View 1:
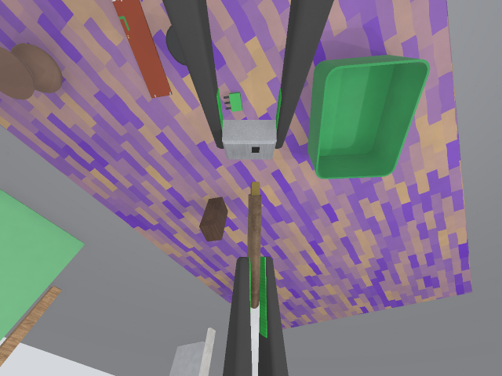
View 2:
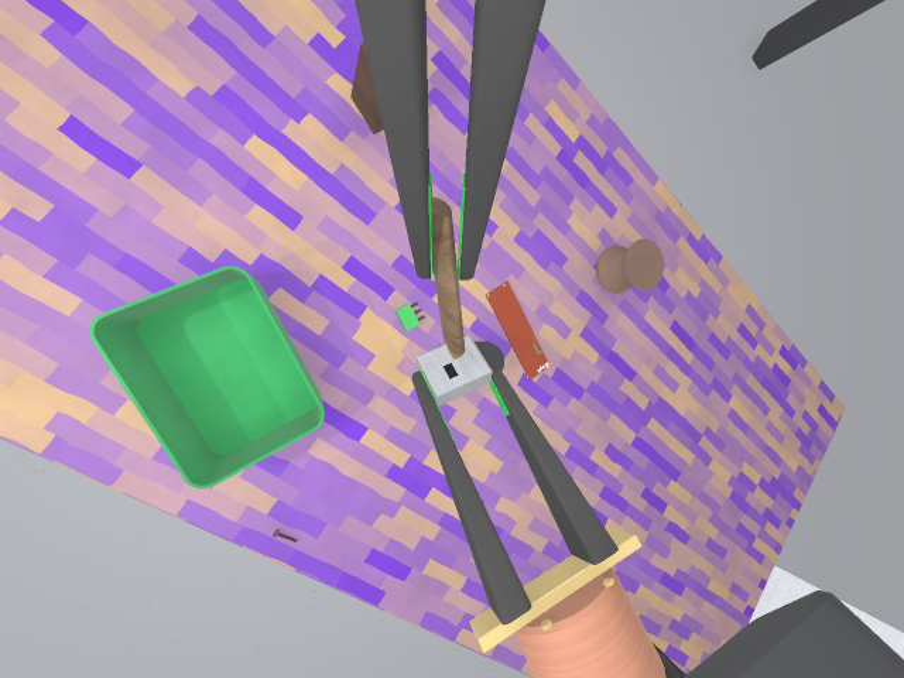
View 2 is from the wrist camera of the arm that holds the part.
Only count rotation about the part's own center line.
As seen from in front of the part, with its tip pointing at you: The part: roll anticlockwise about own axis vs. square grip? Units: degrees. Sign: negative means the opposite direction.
-21.8
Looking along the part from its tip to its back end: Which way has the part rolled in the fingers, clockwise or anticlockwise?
clockwise
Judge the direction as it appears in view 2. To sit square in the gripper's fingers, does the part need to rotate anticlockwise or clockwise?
clockwise
